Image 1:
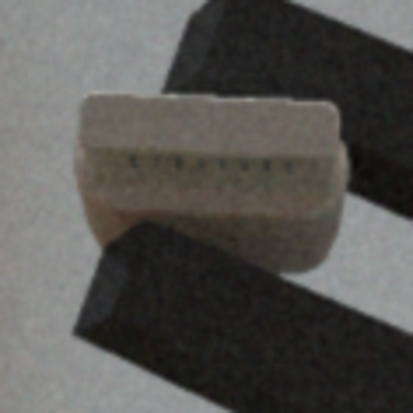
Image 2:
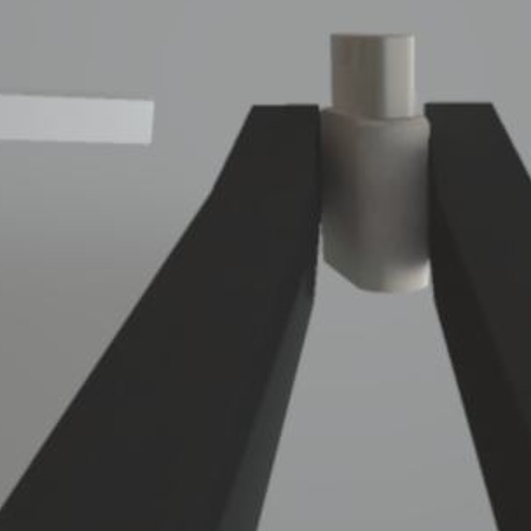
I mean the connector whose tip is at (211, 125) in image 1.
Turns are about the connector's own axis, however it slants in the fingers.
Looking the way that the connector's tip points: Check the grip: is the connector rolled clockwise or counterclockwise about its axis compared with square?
clockwise
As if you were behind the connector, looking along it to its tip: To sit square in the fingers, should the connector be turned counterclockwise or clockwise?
counterclockwise
